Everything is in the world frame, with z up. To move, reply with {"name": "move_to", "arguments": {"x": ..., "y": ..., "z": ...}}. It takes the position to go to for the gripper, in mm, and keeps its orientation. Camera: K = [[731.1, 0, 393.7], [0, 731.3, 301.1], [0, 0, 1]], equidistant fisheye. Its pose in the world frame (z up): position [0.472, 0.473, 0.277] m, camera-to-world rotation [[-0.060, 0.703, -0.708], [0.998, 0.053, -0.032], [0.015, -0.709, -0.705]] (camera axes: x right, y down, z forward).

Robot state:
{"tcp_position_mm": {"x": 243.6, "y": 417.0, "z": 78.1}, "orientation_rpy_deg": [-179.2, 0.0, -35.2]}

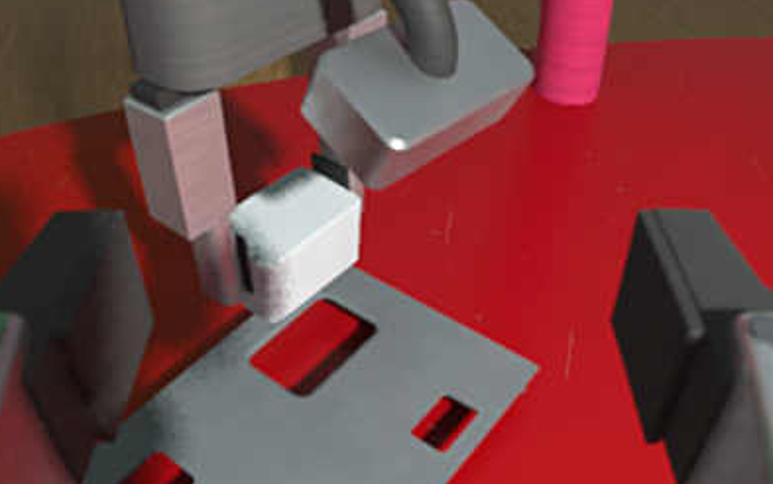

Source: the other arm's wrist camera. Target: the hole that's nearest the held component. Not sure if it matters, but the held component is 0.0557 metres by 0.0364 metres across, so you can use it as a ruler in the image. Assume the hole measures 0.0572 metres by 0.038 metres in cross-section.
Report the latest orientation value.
[-179.2, 0.0, -35.2]
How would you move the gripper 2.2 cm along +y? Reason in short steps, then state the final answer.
Now at {"x": 243.6, "y": 417.0, "z": 78.1}
Move by {"x": 0.0, "y": 22.0, "z": 0.0}
x: 243.6 + 0.0 = 243.6
y: 417.0 + 22.0 = 439.0
z: 78.1 + 0.0 = 78.1
=> {"name": "move_to", "arguments": {"x": 243.6, "y": 439.0, "z": 78.1}}
